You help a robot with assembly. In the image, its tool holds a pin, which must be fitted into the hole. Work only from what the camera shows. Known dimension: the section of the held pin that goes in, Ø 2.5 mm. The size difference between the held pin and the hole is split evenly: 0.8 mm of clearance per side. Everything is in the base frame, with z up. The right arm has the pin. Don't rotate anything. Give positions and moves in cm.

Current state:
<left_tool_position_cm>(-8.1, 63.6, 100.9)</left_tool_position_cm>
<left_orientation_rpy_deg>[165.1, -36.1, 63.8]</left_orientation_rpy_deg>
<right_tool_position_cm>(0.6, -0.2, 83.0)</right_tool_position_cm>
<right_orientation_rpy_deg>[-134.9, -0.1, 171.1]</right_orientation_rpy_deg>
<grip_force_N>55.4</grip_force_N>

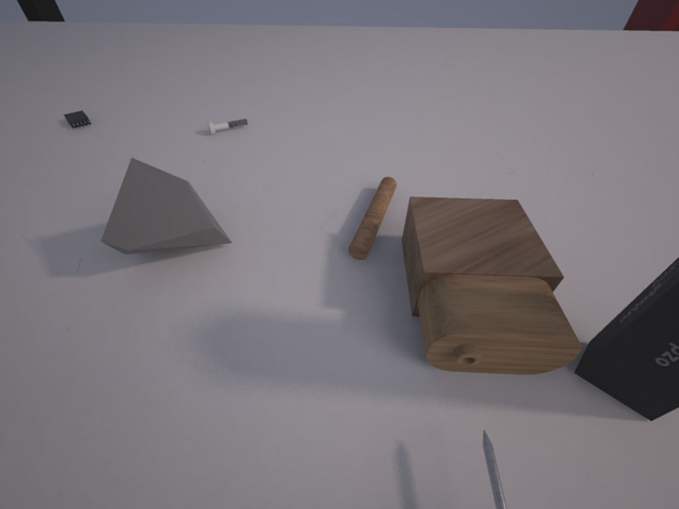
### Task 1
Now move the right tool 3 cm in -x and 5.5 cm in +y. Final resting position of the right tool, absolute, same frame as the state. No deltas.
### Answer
(-2.4, 5.3, 83.0)
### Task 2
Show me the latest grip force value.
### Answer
55.4 N
